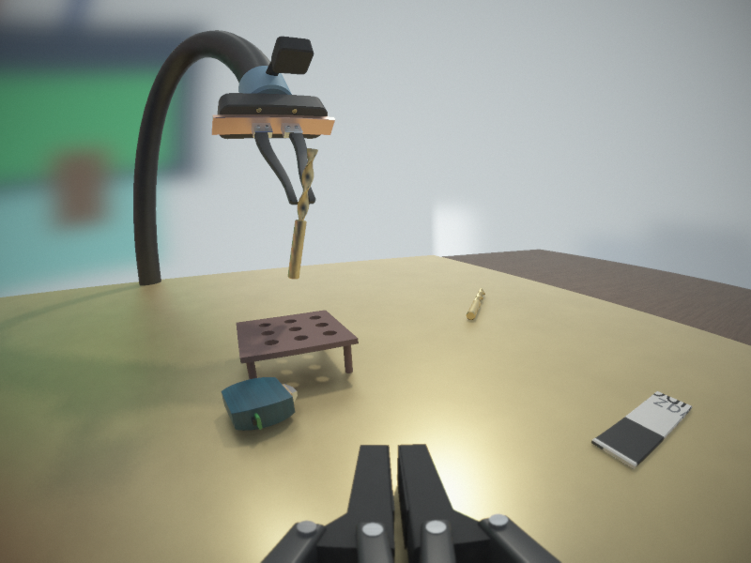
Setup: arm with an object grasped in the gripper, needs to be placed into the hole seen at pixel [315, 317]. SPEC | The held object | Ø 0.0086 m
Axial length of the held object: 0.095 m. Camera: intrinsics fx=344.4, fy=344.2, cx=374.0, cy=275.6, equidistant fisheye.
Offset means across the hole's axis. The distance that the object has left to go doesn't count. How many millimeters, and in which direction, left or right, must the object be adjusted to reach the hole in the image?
13 mm, right
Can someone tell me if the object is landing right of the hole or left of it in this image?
It's landing left of it.
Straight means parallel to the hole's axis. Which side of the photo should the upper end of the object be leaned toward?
The left.
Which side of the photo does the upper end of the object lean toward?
The right.
